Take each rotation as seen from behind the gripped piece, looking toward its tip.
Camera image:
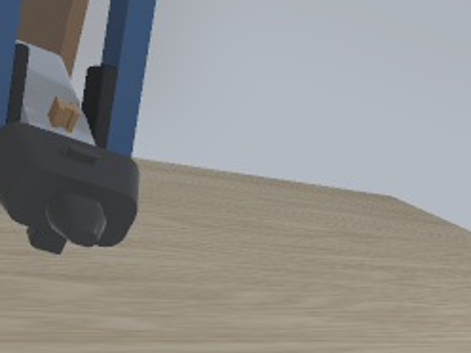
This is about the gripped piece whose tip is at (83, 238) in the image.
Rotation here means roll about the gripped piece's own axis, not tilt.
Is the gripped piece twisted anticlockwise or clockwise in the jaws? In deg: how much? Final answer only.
6.2 degrees anticlockwise
